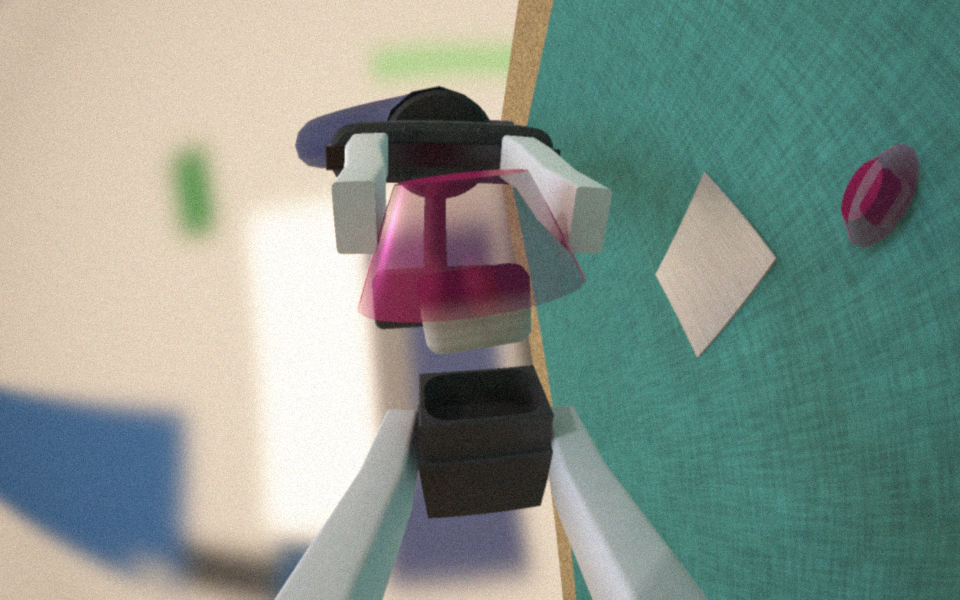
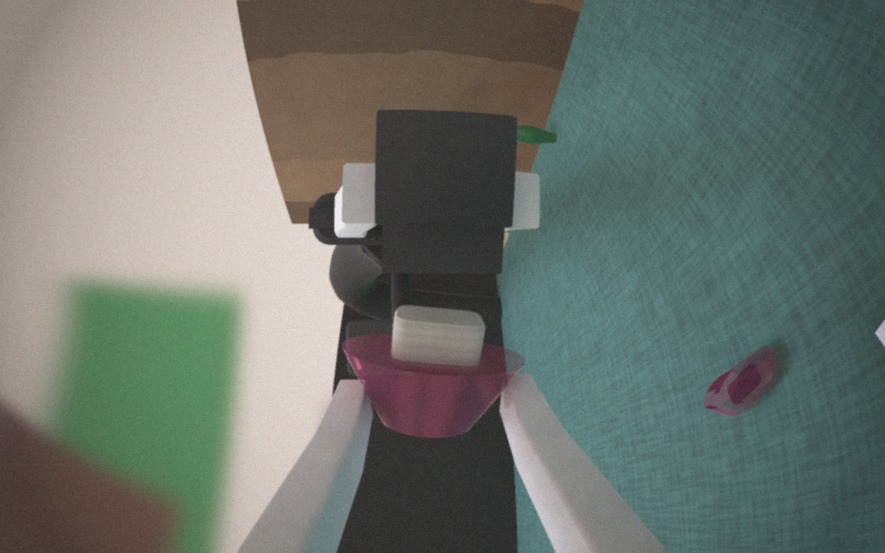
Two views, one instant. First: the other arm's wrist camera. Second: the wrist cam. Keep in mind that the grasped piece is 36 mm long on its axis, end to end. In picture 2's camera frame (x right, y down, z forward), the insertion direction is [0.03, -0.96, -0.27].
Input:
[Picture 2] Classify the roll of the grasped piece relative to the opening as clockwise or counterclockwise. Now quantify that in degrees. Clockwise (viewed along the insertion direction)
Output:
Counterclockwise, 1°
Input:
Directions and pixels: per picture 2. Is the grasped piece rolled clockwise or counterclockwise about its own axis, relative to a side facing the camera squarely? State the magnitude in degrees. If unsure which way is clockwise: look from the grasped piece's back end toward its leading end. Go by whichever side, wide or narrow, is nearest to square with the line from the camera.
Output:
Clockwise, 5°
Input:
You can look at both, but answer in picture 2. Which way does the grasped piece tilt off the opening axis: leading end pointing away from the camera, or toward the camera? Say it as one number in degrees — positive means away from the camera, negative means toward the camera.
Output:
3
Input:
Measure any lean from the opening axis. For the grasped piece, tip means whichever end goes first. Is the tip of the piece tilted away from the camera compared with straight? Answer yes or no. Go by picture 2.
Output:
yes
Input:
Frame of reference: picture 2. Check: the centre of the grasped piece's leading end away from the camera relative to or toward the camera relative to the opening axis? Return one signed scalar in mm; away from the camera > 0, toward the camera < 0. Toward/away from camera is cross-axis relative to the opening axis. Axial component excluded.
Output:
-7.0
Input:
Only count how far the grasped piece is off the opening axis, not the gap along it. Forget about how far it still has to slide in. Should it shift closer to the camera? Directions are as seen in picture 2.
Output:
No
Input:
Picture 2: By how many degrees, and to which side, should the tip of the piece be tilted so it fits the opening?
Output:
5° to the left
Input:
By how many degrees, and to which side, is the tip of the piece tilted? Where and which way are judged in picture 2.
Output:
5° to the right
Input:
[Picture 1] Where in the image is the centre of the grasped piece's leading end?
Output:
(478, 334)
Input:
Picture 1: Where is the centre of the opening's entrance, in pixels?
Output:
(482, 393)
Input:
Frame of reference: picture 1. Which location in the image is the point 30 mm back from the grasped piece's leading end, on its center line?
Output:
(464, 205)
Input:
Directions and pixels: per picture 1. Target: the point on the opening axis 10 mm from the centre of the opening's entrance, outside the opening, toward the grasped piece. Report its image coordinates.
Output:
(482, 359)
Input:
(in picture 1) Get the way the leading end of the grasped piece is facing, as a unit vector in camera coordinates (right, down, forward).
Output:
[0.09, 0.90, 0.42]
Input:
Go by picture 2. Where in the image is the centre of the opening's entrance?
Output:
(440, 264)
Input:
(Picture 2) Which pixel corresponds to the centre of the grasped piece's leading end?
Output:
(440, 315)
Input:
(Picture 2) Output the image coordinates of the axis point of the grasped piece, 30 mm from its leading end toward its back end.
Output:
(428, 408)
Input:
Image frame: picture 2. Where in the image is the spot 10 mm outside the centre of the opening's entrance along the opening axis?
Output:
(439, 299)
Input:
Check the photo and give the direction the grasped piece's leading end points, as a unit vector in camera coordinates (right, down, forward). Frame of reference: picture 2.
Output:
[0.11, -0.97, -0.21]
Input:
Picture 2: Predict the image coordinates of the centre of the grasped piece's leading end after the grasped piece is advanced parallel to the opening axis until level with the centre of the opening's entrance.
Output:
(441, 271)
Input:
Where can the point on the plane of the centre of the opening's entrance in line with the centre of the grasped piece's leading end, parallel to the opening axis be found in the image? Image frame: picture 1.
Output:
(477, 374)
